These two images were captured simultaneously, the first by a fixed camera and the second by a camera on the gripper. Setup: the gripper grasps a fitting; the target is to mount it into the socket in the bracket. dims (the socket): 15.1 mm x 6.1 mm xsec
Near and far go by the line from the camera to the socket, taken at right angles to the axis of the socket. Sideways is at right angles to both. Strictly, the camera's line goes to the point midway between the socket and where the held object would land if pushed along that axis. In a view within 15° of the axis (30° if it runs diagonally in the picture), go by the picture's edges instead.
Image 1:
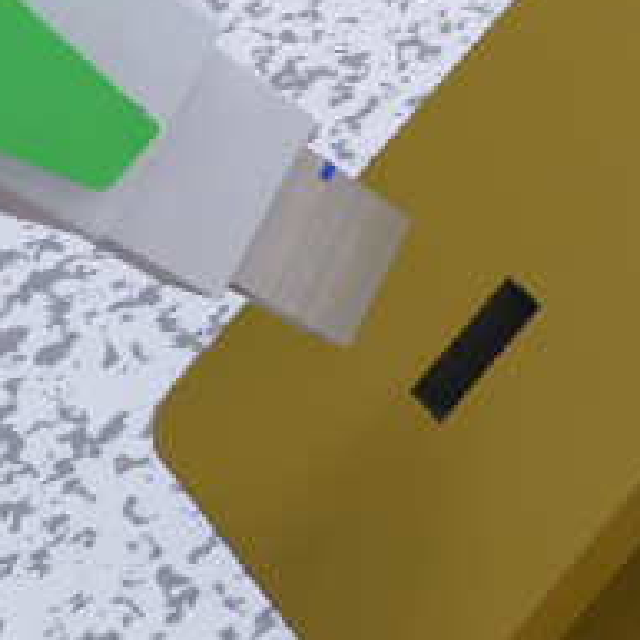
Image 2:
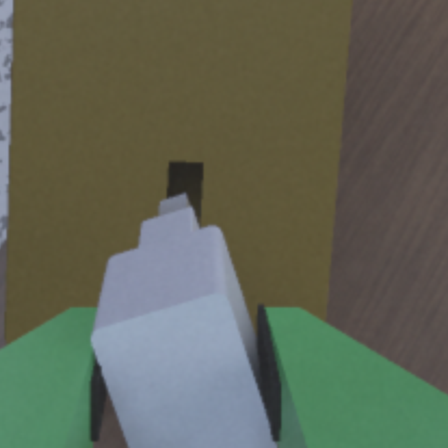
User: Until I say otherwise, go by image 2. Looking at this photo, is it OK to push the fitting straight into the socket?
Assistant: Not yet. Roll the fitting 21° clockwise, as seen from its back end. Then push it straight in.
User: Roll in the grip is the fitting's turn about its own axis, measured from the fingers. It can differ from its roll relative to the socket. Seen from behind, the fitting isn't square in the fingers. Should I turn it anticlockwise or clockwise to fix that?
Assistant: clockwise
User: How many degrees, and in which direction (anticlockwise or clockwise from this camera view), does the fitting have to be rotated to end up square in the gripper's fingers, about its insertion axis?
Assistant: 18°, clockwise
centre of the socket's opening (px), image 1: (475, 348)
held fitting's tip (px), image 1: (365, 279)
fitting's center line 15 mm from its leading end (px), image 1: (258, 211)
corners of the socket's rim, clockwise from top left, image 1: (508, 275), (541, 306), (440, 424), (409, 391)
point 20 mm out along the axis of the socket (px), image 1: (350, 269)
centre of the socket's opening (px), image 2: (183, 204)
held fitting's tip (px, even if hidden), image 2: (185, 235)
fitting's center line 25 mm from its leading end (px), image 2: (185, 289)
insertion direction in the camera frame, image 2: [0.00, -0.19, 0.98]
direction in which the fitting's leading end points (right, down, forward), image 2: [0.00, -0.19, 0.98]
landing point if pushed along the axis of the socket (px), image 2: (186, 204)
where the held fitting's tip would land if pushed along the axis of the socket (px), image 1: (477, 350)
